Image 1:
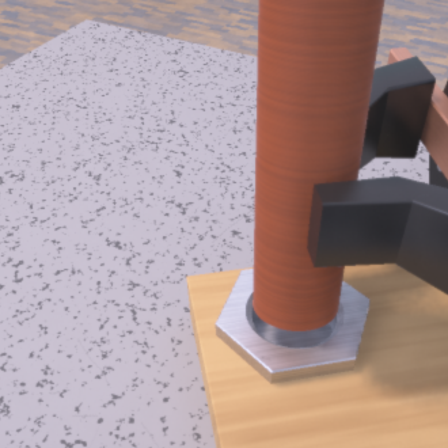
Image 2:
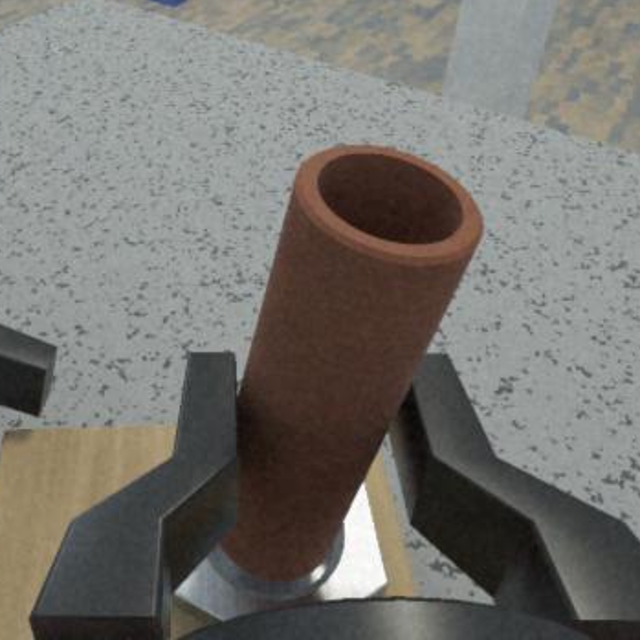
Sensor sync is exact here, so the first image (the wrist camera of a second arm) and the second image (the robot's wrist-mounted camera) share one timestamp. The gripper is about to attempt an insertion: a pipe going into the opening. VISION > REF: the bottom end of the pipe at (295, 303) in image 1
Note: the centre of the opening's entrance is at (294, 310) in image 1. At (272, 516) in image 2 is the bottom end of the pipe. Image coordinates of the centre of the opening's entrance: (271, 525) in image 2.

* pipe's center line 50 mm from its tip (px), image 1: (309, 140)
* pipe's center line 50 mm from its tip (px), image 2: (330, 358)
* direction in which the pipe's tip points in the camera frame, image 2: [-0.12, 0.78, 0.61]
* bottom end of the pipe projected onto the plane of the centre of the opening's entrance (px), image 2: (271, 525)
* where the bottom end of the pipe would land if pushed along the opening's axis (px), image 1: (294, 310)
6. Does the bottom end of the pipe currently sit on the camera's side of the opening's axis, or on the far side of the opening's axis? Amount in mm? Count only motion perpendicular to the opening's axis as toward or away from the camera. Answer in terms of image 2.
0.0 mm
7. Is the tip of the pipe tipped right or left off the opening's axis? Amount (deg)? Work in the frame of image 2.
left, 8 degrees
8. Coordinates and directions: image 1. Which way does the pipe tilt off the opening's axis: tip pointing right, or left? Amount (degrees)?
right, 1 degree
